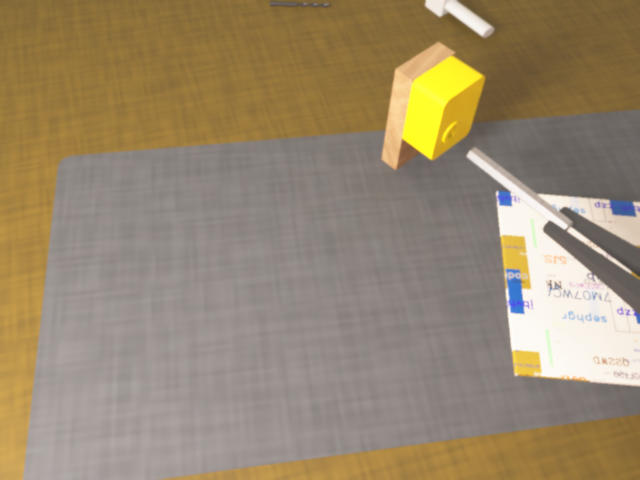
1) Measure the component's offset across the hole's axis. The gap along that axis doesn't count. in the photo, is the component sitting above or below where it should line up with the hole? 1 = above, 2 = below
2

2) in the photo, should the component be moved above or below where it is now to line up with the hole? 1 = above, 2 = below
1

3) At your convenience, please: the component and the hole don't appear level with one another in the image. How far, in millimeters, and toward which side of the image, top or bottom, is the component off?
Toward the bottom, 3.0 mm

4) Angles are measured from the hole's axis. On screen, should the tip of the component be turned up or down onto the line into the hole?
down

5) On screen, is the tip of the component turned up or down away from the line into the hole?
up
